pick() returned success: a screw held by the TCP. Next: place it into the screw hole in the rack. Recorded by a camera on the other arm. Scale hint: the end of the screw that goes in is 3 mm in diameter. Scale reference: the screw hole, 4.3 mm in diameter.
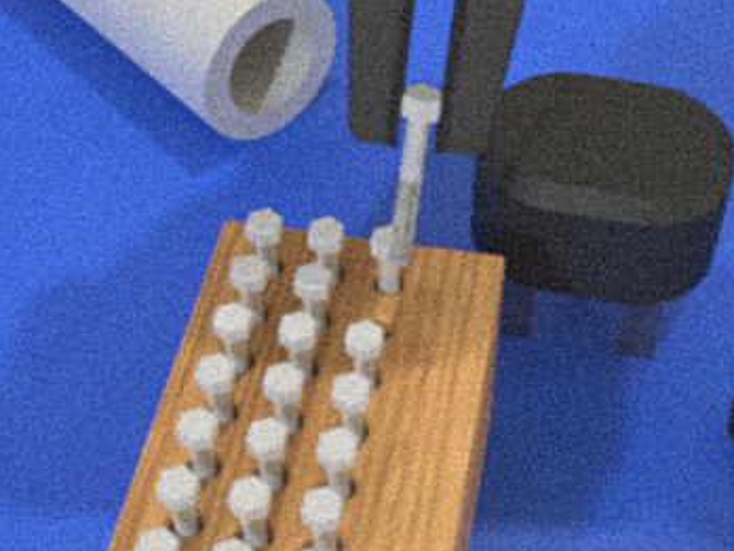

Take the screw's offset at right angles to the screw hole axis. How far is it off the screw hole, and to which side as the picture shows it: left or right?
3 mm to the right
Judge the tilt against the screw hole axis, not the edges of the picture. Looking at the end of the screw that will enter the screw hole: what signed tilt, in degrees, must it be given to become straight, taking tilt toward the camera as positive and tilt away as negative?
-11°
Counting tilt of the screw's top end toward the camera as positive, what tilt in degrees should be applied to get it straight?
11°
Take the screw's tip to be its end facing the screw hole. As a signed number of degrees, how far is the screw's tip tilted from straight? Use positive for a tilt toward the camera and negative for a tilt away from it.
+11°
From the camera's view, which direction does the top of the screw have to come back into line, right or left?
Left
